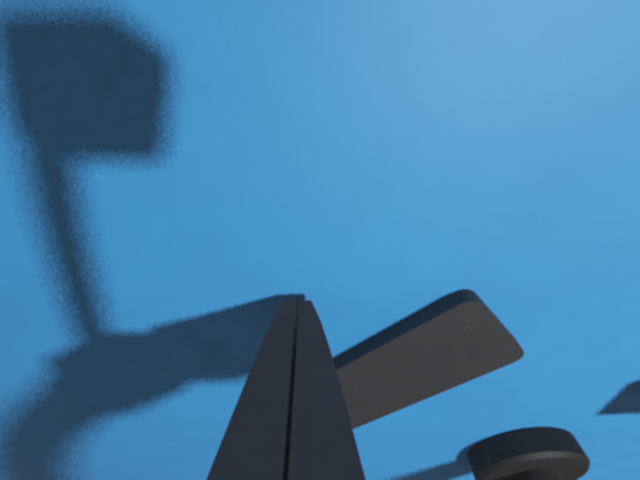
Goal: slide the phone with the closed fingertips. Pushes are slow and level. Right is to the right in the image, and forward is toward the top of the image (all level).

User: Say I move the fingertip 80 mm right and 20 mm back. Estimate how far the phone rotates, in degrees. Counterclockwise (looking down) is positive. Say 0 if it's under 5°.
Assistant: -22
